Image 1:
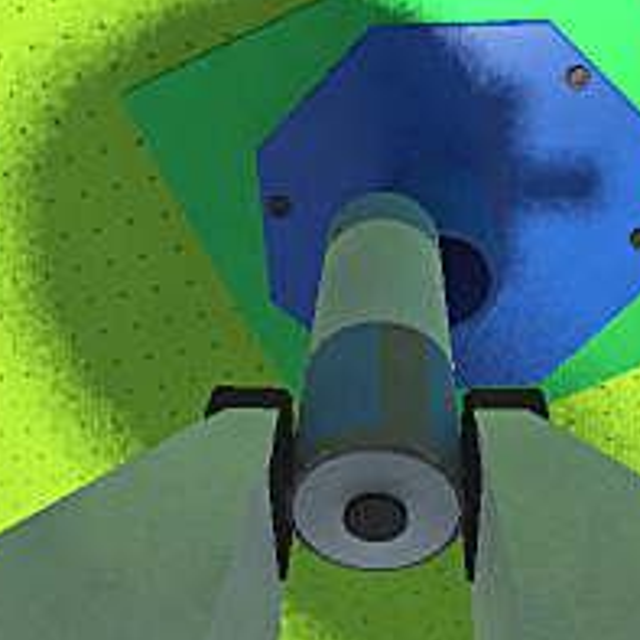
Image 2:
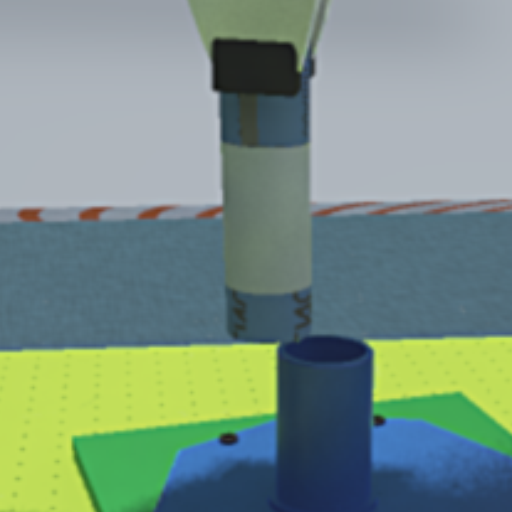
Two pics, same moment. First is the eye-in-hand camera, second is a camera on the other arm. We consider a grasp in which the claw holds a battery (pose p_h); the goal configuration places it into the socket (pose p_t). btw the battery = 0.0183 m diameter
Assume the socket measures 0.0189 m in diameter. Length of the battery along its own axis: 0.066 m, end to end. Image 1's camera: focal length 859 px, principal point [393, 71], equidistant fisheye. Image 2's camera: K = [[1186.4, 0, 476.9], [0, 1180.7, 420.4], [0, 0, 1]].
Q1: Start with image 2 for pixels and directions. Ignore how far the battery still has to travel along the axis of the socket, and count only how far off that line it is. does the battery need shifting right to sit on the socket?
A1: yes
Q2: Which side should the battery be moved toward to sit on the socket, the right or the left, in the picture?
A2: right
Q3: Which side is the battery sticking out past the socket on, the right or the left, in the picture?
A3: left
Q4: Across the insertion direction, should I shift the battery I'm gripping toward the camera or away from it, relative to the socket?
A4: I should shift it away from the camera.
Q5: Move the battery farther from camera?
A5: Yes
